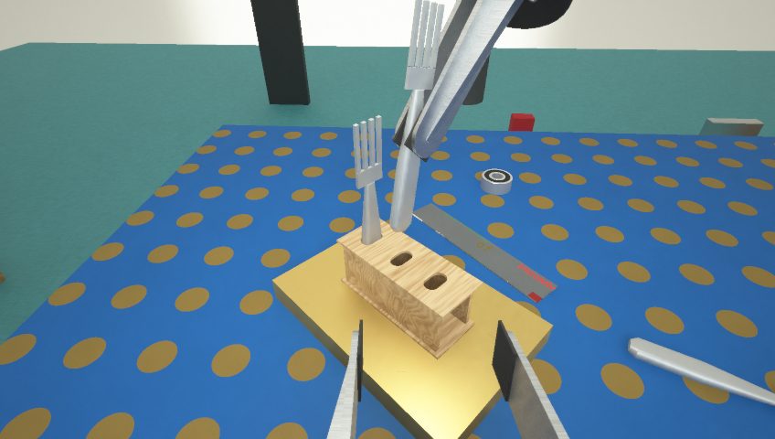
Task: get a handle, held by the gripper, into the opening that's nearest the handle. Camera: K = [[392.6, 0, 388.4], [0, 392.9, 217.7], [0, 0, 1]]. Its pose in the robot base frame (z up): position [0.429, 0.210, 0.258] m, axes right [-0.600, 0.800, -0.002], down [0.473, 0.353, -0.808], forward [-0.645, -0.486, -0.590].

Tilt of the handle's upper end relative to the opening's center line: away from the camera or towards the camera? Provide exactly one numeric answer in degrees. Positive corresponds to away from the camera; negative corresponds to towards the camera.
12

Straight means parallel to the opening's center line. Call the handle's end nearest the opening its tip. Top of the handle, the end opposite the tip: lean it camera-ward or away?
Camera-ward

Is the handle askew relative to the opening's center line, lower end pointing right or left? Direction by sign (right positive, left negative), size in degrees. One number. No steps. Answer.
-6

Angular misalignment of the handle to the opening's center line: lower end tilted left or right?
Left

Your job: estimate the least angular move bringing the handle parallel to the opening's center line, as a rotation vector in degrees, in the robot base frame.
[-2, 13, 0]

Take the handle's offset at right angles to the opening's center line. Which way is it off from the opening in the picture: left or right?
Left

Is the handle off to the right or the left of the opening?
It's off to the left.
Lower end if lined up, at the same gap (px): x=402, y=228
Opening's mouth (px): x=401, y=258
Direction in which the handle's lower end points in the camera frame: [-0.11, 0.91, 0.41]

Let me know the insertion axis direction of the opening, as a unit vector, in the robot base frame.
[0.00, 0.00, -1.00]
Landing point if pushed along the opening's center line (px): x=398, y=259
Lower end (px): x=399, y=229

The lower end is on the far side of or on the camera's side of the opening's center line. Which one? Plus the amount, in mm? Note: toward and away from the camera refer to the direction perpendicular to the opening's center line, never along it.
Camera's side, 1 mm
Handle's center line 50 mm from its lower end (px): x=411, y=142

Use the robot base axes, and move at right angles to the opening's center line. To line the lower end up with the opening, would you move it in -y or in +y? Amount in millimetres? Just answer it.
0 mm
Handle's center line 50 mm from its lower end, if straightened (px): x=400, y=149
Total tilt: 14 deg
